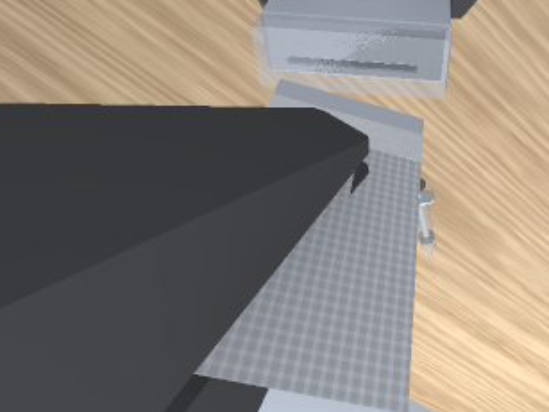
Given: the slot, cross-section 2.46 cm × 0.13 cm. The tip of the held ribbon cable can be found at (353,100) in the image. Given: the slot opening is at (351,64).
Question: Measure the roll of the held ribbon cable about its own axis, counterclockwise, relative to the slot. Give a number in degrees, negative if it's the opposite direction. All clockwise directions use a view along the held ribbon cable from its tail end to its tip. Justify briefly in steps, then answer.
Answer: Across its tip, its midline runs from (283,80) to (420,118)
Matched to the slot, that would run from (283,95) to (423,105)
So it's rolled about 15° clockwise
So: -15
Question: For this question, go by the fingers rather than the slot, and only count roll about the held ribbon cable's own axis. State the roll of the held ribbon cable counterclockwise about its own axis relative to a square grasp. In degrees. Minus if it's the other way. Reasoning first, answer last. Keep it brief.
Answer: Across its tip, its midline runs from (283,80) to (420,118)
Square in the fingers, that would run from (283,95) to (423,105)
So it's rolled about 15° clockwise
So: -15
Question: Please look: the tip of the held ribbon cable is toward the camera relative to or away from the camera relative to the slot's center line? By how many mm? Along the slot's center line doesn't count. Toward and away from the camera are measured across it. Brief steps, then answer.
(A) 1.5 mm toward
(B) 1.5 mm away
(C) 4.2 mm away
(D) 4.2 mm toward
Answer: Tip at (353,100), slot at (351,64)
Gap along the axis ≈ 15.8 mm
Pushed straight in, it lands at (365,48)
Its miss has a component of 18.7 px toward the camera
Scale that way ≈ 4.46 px/mm
Offset = 18.7 / 4.46 = 4.2 mm
So: D
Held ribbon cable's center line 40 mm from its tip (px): (292,350)
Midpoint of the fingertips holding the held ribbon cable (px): (346,142)
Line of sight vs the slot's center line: 34°
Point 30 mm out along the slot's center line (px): (320,179)
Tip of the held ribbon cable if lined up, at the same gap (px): (337,116)
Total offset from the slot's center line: 4.6 mm
